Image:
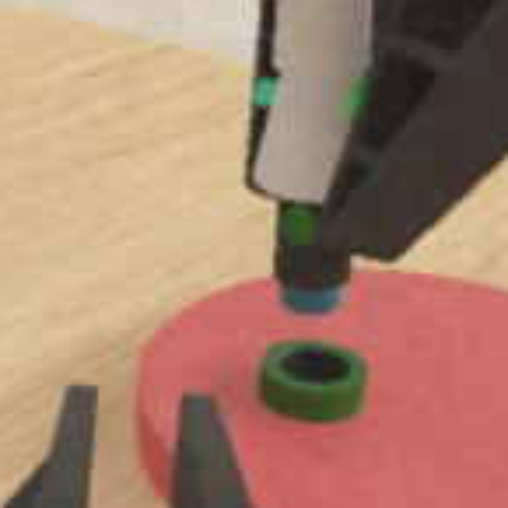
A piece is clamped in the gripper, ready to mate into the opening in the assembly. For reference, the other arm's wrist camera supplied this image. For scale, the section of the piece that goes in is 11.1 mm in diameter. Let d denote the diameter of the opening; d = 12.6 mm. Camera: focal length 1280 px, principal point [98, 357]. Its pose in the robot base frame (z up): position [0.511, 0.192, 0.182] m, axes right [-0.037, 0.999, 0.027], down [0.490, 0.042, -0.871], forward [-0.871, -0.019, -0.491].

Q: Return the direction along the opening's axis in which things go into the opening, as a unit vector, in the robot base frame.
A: [0.00, 0.00, -1.00]

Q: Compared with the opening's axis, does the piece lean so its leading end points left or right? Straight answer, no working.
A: right

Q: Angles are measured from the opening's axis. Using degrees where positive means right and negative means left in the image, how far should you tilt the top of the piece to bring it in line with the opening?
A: 4°

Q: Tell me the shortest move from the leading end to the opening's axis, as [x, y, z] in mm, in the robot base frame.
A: [-0.9, 2.2, 0.0]

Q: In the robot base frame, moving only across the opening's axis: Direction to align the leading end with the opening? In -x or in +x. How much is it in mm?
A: -x, 0.9 mm

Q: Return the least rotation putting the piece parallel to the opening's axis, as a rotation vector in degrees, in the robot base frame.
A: [-4, -3, 0]

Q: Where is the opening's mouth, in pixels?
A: [314, 364]

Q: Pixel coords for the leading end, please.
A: [310, 301]

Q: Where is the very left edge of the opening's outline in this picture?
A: [280, 360]

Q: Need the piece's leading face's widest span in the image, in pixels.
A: 59 px

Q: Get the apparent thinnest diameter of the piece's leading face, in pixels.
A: 29 px

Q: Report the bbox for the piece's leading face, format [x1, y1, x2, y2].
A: [281, 287, 340, 315]

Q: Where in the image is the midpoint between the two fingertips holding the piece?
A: [315, 224]

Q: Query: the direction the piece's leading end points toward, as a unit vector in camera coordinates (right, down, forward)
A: [0.05, 0.85, 0.53]

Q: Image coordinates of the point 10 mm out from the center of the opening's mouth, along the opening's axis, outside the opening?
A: [320, 316]

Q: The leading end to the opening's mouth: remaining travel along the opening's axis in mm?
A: 13.4 mm

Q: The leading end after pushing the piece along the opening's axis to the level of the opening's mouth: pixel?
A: [302, 366]
